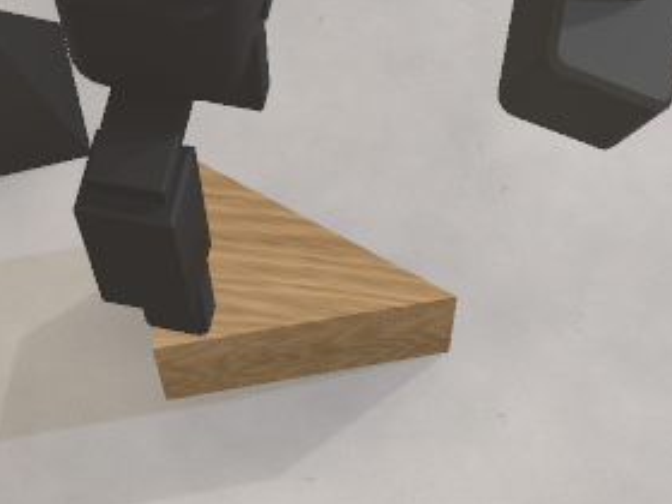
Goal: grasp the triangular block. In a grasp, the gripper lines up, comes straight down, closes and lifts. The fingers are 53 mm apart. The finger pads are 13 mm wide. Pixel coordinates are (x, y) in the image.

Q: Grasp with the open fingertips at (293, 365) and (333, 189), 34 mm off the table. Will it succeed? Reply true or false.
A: true
